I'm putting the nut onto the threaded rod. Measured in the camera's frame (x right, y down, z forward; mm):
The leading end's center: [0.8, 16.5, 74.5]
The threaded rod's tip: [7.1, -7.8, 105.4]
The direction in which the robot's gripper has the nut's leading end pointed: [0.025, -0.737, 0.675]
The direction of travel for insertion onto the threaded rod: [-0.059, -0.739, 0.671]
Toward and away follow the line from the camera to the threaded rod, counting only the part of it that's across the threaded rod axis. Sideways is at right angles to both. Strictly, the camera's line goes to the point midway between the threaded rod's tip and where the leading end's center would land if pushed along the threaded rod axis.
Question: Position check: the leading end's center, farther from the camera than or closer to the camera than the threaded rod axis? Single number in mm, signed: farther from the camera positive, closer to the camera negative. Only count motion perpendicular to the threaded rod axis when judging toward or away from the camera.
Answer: -7.4
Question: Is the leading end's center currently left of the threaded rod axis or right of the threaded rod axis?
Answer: Left
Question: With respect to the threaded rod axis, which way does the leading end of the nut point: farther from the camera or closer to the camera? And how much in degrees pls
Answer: Farther, 1°
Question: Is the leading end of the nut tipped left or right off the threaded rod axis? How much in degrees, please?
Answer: Right, 5°
